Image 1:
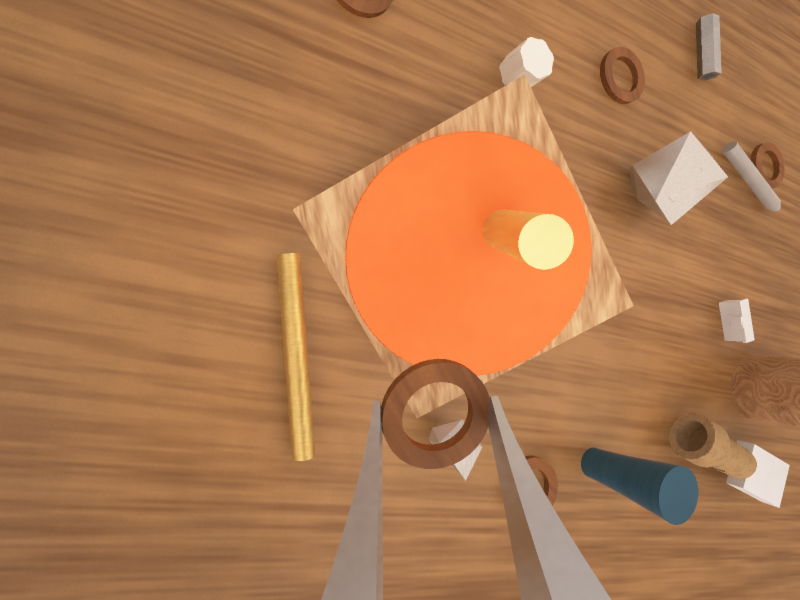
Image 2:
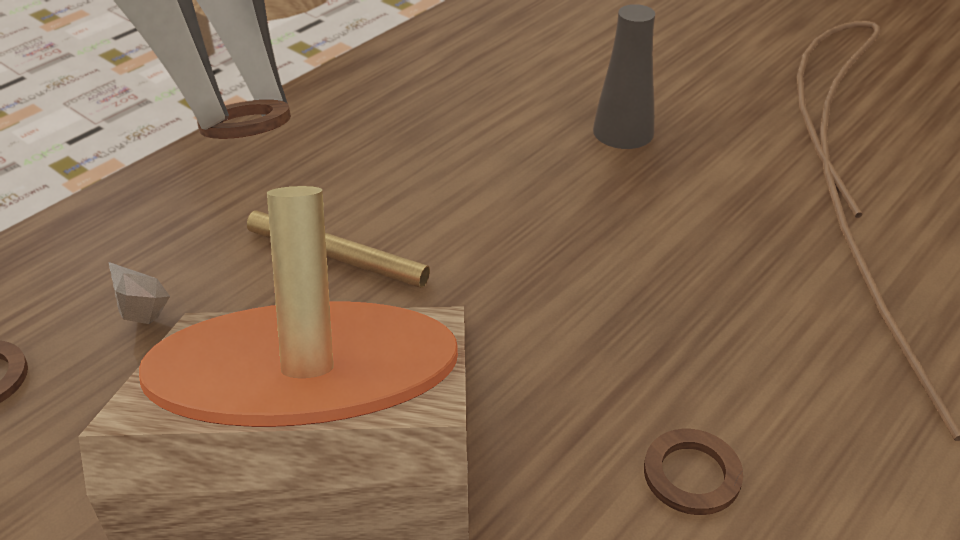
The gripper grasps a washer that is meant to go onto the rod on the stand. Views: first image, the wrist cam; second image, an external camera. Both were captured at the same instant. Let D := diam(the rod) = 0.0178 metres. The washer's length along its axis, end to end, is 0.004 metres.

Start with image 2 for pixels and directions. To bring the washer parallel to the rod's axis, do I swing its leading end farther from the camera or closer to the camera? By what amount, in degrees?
Closer, 9.2°
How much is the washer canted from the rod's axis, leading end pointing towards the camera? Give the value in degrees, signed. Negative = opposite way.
-9.2
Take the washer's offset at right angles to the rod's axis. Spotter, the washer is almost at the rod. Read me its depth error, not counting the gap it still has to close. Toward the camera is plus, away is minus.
-61.2 mm
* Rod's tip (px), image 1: (546, 242)
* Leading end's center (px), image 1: (434, 411)
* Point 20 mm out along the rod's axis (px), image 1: (568, 248)
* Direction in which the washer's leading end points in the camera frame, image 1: [-0.20, -0.18, 0.96]
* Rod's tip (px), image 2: (294, 191)
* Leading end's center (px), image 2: (245, 123)
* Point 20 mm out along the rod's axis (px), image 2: (290, 129)
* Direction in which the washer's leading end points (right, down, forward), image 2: [0.10, 0.89, 0.44]
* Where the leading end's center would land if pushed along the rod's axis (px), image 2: (248, 163)
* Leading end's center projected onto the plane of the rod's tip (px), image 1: (430, 391)
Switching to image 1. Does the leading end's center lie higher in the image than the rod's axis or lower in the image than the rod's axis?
Lower
